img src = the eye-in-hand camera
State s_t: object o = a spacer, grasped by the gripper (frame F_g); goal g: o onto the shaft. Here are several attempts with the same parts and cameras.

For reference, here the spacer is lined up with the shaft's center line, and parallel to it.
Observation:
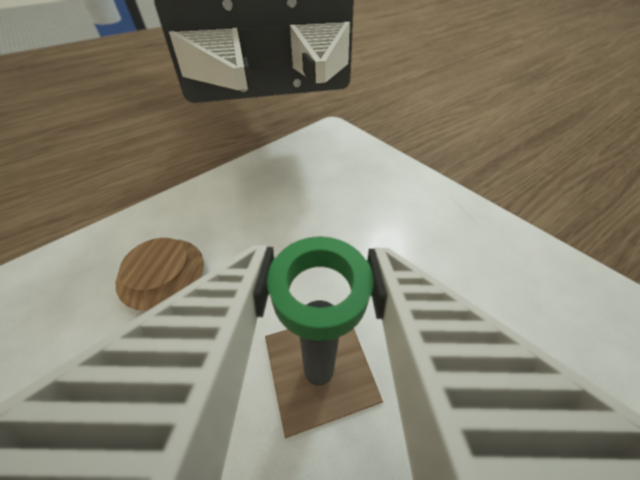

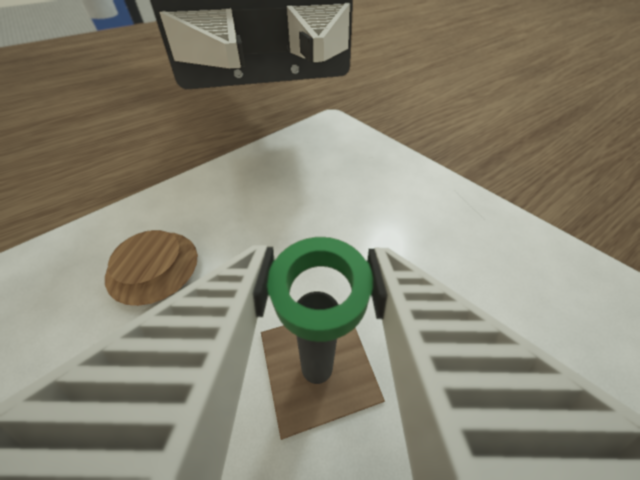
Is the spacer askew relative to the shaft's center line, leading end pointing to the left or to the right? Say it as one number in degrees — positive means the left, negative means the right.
-2

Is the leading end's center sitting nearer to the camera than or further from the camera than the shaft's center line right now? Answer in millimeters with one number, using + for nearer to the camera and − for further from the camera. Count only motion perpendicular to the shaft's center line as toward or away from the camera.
-1.3
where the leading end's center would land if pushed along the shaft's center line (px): [320, 305]
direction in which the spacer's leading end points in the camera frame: [0.03, 0.59, 0.80]
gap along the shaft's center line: 7.5 mm

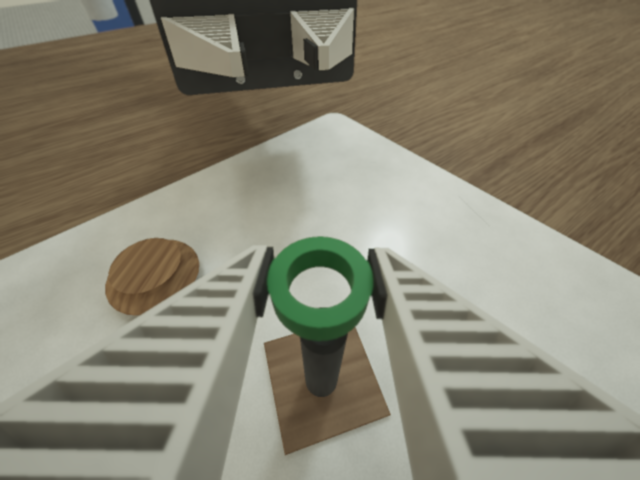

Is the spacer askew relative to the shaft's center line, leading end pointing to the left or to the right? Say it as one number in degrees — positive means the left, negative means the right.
0

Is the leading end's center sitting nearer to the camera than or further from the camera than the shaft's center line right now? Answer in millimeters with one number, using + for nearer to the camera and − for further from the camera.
-6.2
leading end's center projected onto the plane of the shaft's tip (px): [319, 307]
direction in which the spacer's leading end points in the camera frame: [-0.01, 0.63, 0.78]
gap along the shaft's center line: 9.0 mm

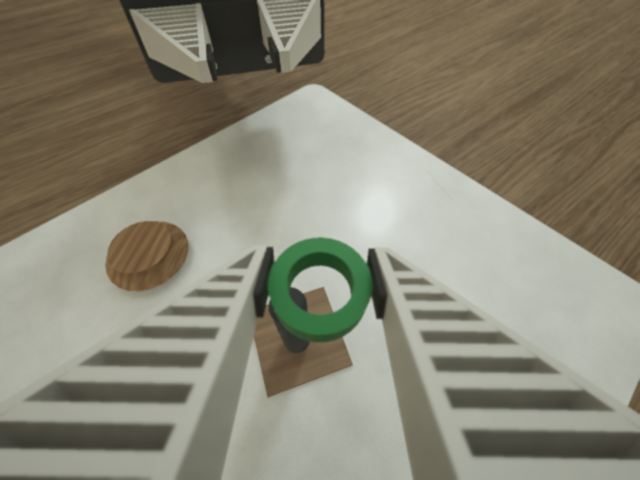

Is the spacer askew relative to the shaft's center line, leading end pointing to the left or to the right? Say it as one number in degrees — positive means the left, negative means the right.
0

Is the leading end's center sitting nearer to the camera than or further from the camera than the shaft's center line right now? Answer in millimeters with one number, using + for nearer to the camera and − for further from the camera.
7.6
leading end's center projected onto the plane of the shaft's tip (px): [319, 318]
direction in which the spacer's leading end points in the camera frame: [-0.01, 0.52, 0.86]
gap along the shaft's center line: 25.5 mm

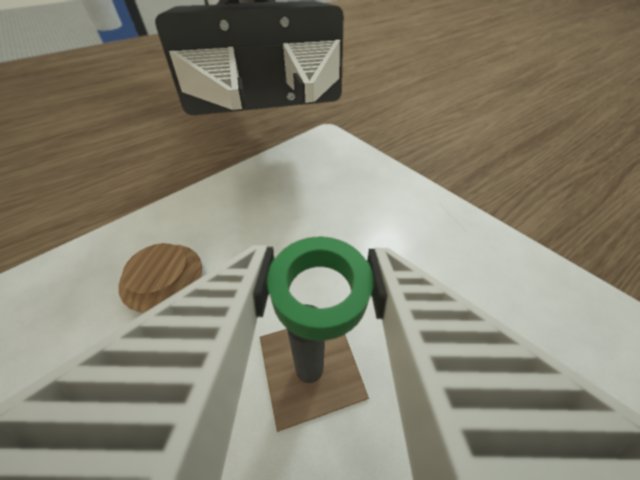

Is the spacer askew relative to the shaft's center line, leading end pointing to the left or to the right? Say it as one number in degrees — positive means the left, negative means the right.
0

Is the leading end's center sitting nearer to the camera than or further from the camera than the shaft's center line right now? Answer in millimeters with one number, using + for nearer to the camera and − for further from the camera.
3.5
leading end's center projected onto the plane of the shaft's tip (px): [319, 329]
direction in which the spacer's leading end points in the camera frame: [-0.01, 0.63, 0.78]
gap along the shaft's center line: 26.3 mm

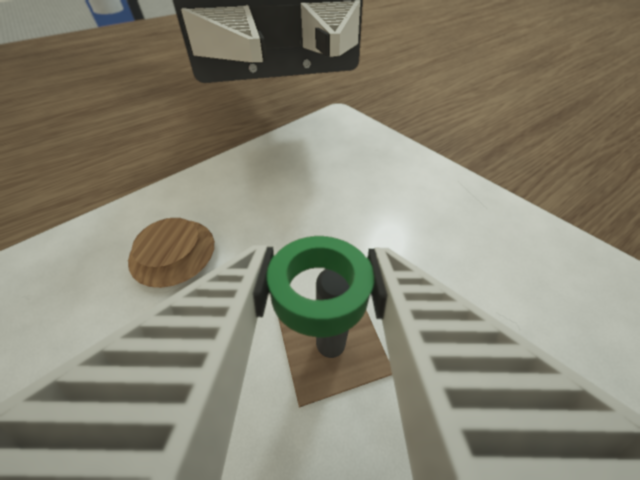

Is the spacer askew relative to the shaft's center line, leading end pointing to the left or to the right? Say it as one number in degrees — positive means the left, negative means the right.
1

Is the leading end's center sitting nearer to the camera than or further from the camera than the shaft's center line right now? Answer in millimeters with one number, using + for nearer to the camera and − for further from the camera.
11.0
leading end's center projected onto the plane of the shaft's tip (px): [319, 310]
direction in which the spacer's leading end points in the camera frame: [-0.03, 0.72, 0.69]
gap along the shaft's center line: 12.0 mm

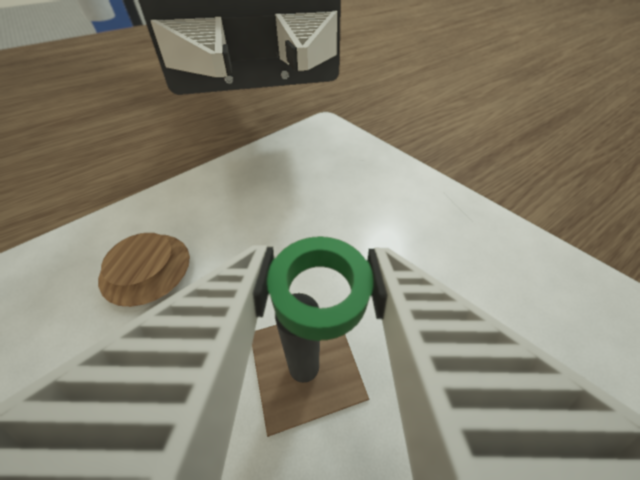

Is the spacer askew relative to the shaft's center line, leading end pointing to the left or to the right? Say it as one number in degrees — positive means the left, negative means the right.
0

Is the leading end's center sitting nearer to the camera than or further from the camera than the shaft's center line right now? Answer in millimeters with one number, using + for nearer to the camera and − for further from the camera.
0.7
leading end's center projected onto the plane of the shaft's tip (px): [319, 311]
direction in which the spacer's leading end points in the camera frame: [-0.01, 0.63, 0.78]
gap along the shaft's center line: 11.7 mm

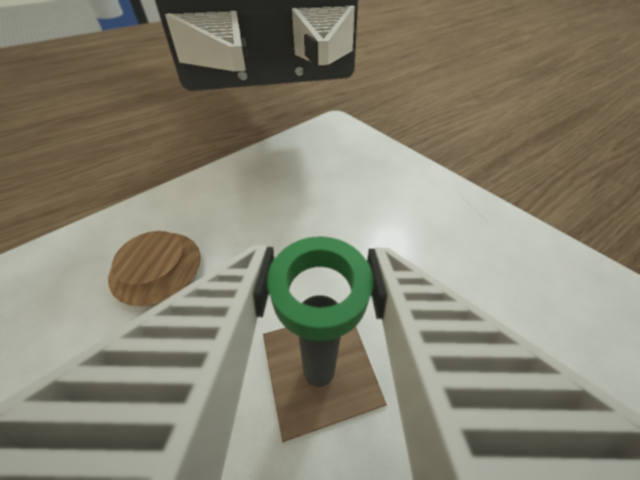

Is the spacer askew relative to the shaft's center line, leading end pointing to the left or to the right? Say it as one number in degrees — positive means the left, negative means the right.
0

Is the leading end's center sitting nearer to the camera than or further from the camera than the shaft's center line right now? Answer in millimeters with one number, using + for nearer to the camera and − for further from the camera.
-2.2
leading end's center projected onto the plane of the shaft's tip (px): [319, 306]
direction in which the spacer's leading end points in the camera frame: [-0.01, 0.63, 0.78]
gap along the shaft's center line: 8.7 mm
